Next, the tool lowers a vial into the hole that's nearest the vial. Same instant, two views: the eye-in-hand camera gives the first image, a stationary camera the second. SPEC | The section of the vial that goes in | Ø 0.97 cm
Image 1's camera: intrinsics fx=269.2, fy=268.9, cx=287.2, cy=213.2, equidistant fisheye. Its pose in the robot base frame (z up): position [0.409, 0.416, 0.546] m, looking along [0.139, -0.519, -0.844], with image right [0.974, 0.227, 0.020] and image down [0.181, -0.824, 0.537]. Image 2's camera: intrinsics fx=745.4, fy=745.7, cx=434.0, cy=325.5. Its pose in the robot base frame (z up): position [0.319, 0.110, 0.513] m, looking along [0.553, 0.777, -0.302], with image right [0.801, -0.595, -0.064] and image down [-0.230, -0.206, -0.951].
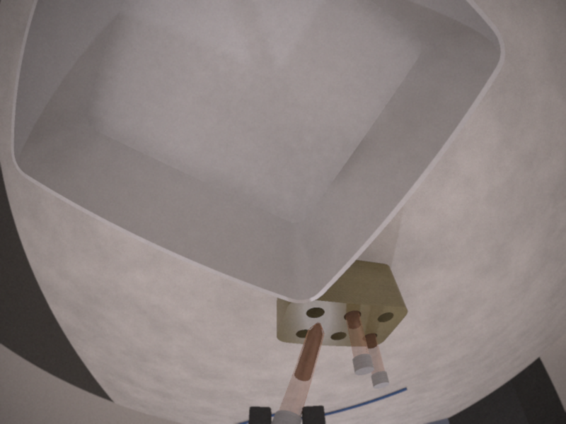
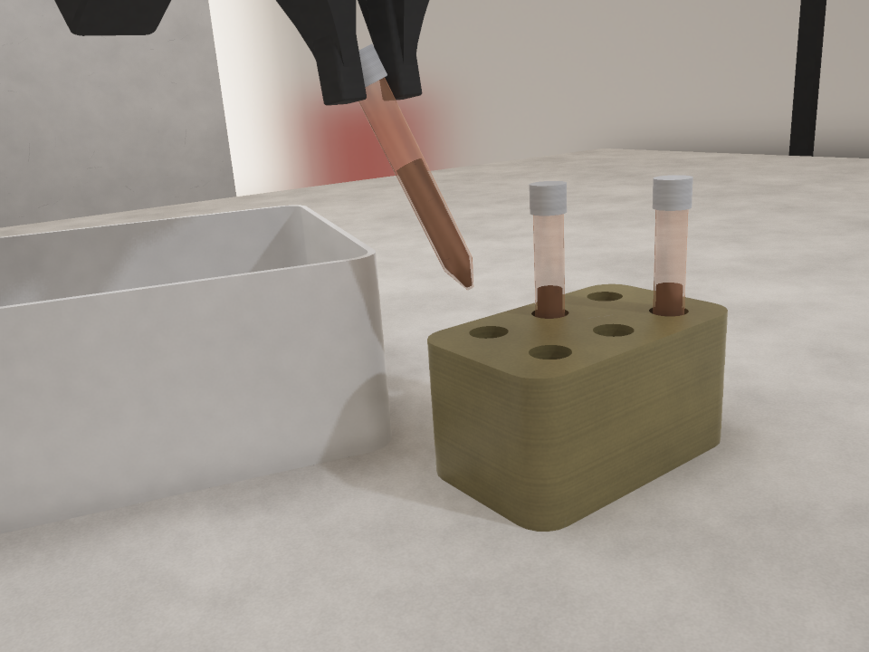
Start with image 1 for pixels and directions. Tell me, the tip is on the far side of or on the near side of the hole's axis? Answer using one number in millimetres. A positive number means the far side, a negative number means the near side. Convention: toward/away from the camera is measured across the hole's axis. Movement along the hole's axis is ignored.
-7
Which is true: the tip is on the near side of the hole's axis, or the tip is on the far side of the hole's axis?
near side
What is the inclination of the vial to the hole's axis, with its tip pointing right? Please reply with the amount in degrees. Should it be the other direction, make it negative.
15
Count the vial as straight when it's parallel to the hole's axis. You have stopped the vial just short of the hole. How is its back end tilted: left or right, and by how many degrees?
Left, 15°
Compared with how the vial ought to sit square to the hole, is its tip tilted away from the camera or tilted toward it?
Away from the camera
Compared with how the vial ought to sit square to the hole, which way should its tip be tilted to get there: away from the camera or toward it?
Toward it
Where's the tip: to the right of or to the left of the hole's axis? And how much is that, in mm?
right, 1 mm
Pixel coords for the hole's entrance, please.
(315, 312)
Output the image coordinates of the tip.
(318, 323)
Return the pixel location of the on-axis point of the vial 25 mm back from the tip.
(310, 352)
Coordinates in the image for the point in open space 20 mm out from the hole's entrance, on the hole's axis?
(318, 338)
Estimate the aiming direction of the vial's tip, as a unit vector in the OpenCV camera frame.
[0.27, -0.29, 0.92]
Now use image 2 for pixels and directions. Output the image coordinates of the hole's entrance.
(488, 332)
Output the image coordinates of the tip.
(470, 288)
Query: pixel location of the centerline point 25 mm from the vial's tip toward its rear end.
(435, 217)
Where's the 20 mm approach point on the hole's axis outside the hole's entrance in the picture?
(485, 269)
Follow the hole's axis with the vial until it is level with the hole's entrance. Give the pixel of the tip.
(472, 328)
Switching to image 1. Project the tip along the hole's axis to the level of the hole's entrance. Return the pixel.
(316, 306)
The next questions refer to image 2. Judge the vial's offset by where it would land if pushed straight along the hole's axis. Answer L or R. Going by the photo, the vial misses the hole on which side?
L
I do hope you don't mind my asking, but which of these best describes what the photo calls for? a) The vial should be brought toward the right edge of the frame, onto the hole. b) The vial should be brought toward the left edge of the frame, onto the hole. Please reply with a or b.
a
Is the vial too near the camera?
No
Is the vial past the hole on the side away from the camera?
Yes
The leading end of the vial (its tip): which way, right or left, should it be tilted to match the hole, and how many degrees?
Left, 22°
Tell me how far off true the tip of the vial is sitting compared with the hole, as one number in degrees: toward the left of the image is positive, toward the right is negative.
-22°
